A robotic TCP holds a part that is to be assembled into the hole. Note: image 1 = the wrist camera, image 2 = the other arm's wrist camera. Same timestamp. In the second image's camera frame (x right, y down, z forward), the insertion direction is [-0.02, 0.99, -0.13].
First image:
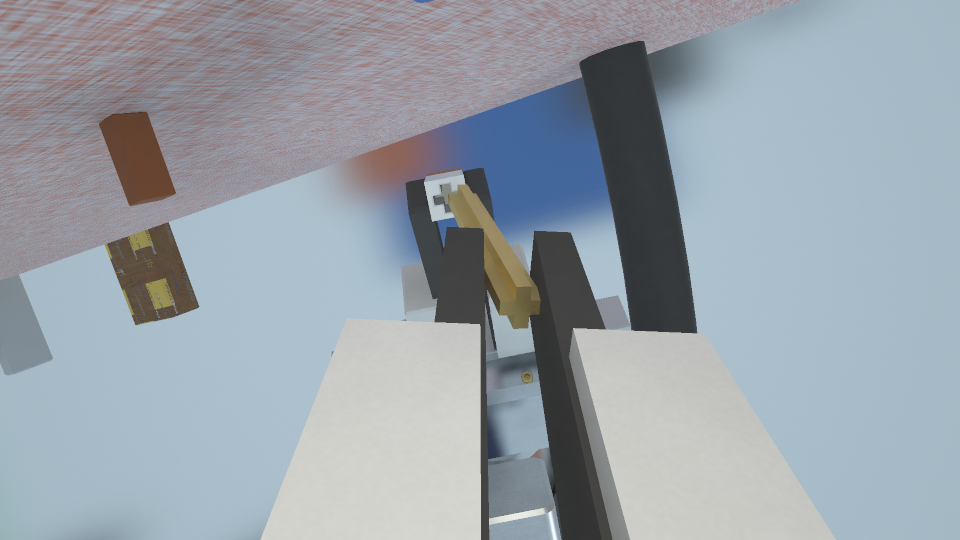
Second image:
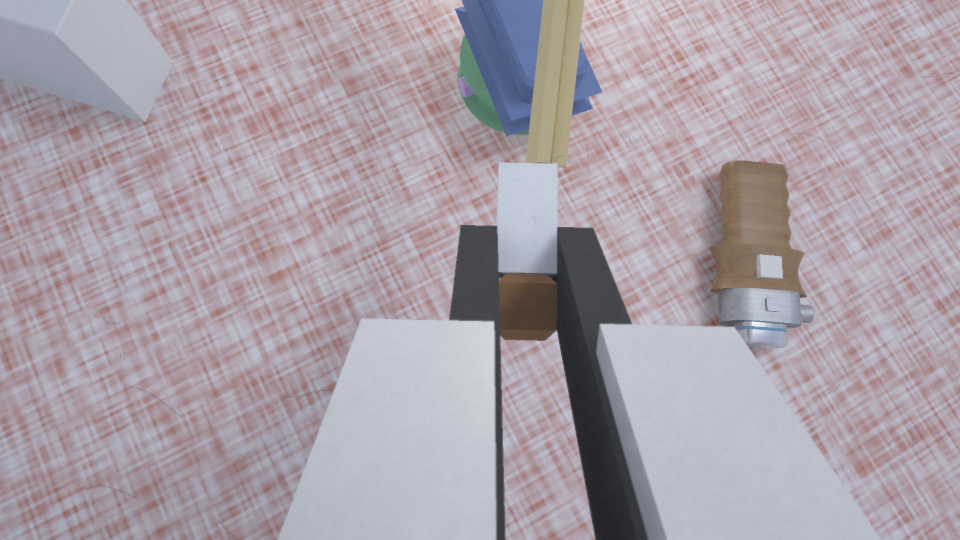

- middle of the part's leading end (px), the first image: (461, 198)
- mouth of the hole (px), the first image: (447, 198)
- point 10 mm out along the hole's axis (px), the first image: (447, 202)
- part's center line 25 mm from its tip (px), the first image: (476, 223)
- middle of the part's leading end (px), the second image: (545, 165)
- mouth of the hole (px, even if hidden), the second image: (526, 171)
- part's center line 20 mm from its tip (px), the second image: (556, 69)
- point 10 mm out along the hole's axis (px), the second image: (526, 126)
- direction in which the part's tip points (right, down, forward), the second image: [-0.11, 0.99, 0.04]
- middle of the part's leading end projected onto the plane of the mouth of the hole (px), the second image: (545, 171)
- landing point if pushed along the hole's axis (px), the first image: (461, 197)

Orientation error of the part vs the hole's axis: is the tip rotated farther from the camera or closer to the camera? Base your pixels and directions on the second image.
farther

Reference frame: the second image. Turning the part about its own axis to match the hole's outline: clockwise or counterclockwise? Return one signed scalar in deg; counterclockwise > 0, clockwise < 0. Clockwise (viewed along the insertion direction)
12.6

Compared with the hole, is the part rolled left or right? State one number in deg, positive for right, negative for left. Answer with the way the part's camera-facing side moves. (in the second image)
-12.6

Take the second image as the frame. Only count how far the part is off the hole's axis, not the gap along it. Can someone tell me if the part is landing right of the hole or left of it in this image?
It's landing right of it.

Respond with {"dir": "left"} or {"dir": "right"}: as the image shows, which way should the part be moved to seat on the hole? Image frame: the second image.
{"dir": "left"}

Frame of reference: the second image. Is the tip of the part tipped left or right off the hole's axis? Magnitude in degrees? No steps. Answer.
5.7 deg left

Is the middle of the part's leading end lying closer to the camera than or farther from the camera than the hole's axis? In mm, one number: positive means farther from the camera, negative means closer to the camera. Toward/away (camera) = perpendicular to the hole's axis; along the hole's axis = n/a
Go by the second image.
-0.2

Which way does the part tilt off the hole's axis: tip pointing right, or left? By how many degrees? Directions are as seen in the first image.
6.6 deg left

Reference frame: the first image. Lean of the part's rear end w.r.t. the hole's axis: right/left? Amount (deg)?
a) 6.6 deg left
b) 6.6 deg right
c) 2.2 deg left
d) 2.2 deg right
b

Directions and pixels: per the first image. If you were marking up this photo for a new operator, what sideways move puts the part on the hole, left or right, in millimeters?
Left, 4.1 mm
